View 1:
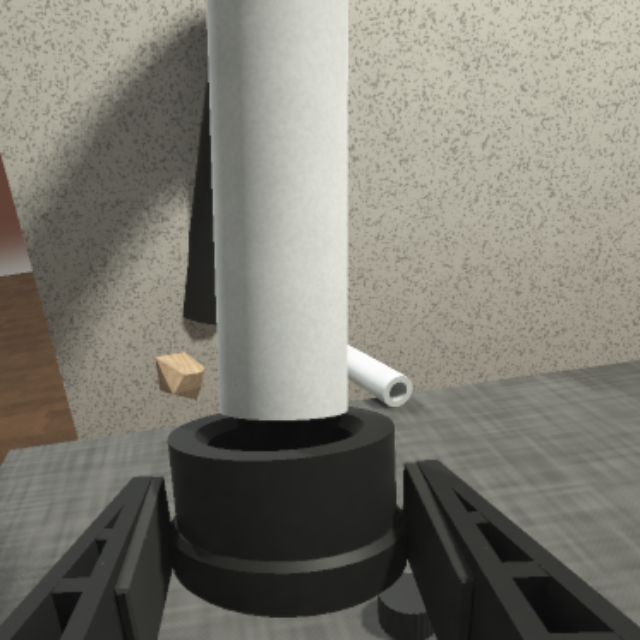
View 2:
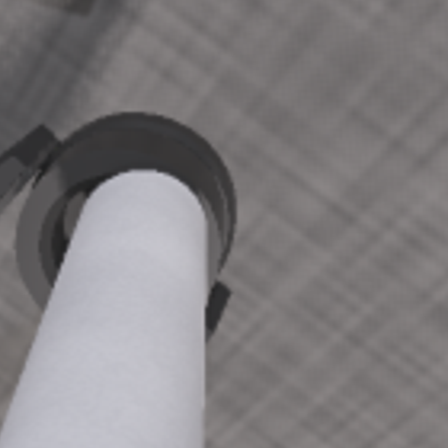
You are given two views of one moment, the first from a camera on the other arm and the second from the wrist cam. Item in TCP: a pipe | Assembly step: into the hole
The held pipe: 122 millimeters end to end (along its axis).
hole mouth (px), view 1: [277, 427]
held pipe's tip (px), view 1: [282, 409]
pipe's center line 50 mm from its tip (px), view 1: [278, 115]
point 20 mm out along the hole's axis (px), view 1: [269, 309]
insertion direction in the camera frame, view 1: [0.09, 0.98, 0.20]
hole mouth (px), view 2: [114, 250]
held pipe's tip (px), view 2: [141, 233]
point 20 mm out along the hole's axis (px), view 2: [95, 289]
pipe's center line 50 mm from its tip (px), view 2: [120, 343]
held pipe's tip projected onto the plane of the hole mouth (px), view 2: [142, 230]
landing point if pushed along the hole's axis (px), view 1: [283, 418]

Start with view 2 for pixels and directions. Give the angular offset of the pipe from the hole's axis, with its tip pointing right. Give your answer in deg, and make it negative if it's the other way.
-4

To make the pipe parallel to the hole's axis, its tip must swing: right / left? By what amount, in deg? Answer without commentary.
right, 4 degrees

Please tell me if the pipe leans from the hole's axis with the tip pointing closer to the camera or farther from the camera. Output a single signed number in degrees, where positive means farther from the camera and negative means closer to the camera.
2

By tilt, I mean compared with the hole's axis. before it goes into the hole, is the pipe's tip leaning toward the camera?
no

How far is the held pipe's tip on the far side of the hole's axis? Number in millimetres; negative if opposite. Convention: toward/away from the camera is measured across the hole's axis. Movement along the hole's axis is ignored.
-5.7

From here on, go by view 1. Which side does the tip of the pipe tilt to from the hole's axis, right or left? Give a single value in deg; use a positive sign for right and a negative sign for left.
-3
